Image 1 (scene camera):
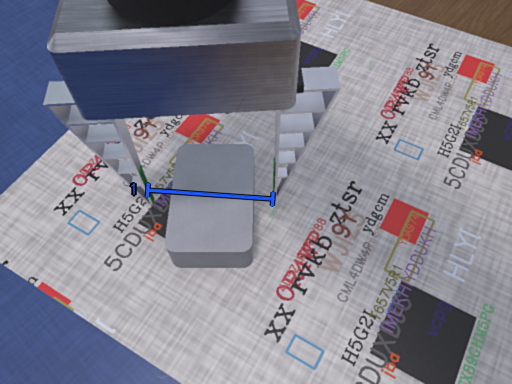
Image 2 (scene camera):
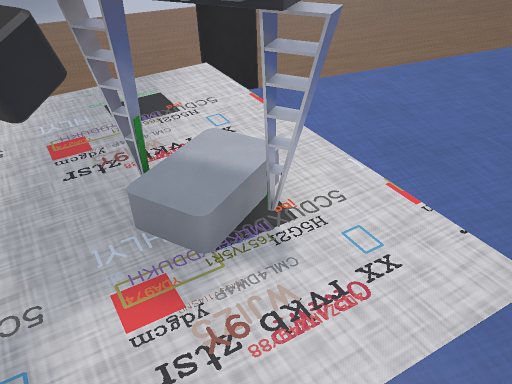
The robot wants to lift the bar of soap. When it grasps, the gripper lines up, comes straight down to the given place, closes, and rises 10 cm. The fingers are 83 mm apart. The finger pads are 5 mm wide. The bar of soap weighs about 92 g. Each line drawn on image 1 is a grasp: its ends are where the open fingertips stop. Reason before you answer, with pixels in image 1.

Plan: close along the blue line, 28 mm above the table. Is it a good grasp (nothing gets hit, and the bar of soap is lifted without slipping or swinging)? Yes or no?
Open fingertips: (147, 190) and (272, 198)
Way in: clear.
Between the pads: nothing. They close 3 mm short of it.
Answer: No
